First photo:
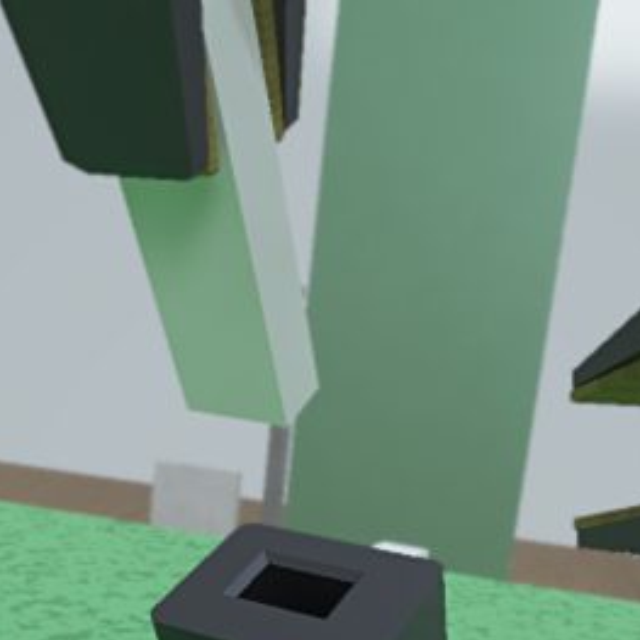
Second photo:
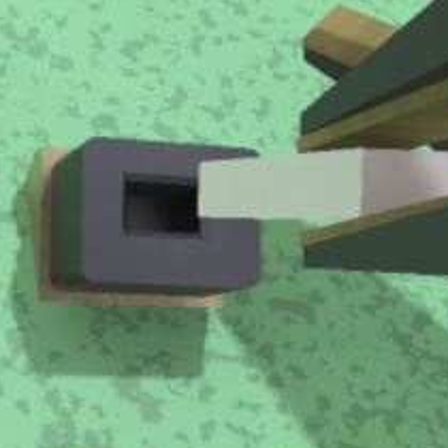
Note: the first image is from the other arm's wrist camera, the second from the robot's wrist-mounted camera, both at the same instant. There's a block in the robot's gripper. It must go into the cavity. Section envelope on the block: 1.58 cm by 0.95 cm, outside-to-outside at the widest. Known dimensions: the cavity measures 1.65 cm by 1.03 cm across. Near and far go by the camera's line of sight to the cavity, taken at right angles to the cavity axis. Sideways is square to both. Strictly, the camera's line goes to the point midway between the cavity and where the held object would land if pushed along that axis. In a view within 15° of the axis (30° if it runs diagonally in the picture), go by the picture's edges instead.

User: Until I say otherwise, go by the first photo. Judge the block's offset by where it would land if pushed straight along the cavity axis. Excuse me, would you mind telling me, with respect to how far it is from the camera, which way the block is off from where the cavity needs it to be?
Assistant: Too near the camera

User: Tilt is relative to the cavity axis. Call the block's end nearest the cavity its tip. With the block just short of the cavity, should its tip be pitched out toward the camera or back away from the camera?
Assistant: Out toward the camera

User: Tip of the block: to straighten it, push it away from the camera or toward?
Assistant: Toward

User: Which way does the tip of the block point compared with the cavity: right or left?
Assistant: Right

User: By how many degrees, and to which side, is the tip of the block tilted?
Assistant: 3° to the right

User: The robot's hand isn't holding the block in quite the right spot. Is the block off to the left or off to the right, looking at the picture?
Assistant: It's off to the left.

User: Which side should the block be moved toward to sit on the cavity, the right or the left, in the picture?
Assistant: right
